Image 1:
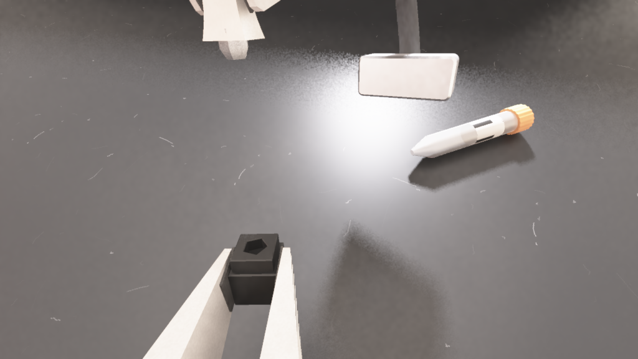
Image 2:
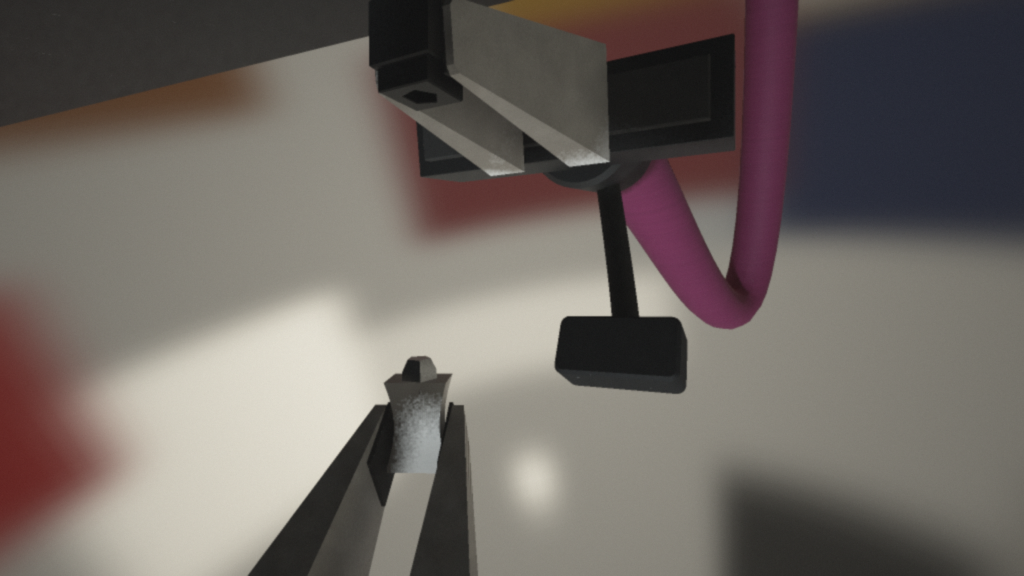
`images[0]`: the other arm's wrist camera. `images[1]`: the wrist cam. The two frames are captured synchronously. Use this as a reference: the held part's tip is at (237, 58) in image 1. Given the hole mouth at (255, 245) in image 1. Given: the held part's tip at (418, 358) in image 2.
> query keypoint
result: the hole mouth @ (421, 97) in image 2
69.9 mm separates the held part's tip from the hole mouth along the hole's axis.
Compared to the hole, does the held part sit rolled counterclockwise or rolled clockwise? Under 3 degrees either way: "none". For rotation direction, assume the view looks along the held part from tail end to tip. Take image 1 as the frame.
clockwise
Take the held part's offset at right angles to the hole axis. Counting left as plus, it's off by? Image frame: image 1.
-4.9 mm
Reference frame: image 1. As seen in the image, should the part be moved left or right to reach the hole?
Left
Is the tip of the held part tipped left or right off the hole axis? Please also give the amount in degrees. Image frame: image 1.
0.7 degrees right
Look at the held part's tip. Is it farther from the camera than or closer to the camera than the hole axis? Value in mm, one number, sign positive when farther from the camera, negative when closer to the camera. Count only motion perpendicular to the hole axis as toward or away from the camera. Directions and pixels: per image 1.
4.9
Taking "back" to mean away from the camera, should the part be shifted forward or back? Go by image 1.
forward
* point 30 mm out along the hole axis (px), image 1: (243, 181)
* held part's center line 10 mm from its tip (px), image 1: (230, 21)
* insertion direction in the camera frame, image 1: [0.03, 0.88, 0.47]
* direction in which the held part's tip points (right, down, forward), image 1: [0.04, 0.87, 0.48]
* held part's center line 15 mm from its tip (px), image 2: (420, 415)
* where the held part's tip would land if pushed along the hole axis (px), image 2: (415, 87)
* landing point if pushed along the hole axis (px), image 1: (265, 235)
